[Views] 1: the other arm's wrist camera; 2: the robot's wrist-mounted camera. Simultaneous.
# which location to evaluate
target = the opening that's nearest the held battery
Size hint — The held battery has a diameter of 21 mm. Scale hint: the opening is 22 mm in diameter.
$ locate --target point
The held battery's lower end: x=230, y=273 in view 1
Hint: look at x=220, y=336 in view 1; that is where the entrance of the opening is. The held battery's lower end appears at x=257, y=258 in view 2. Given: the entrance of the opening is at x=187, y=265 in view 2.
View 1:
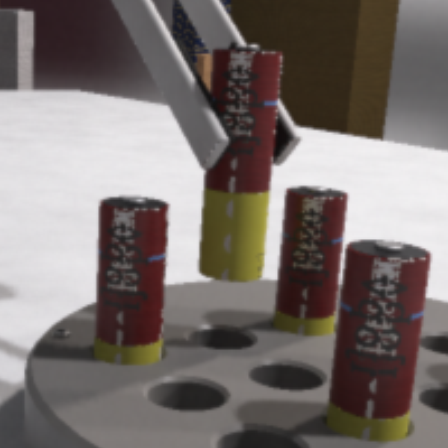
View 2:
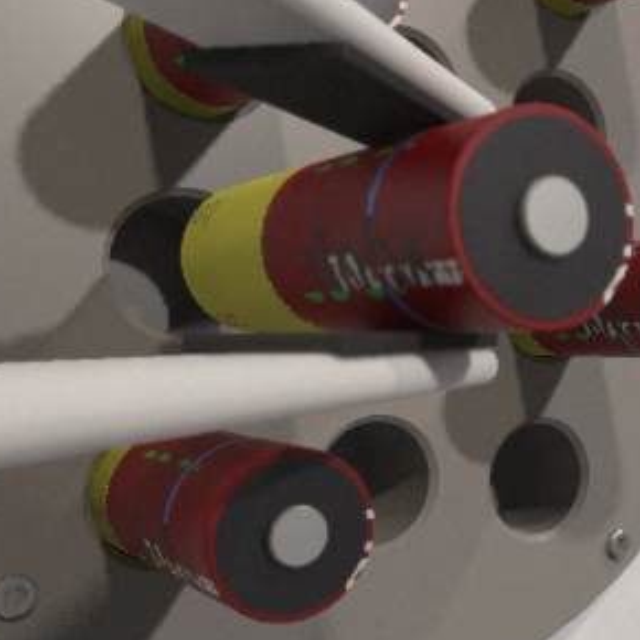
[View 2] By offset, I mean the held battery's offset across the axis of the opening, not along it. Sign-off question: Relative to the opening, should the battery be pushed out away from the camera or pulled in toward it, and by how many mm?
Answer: In toward the camera, 2 mm
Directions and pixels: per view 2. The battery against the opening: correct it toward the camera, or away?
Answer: toward the camera
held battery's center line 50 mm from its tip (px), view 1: x=242, y=117
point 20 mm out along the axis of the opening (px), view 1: x=225, y=278
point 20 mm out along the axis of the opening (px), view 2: x=234, y=258
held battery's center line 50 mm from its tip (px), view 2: x=437, y=232
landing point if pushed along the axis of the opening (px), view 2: x=202, y=265
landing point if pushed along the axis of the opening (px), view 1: x=225, y=338
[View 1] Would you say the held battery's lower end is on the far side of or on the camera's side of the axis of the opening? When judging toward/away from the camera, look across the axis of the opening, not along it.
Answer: camera's side
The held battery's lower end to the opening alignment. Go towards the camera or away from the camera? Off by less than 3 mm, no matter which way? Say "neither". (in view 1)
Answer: neither
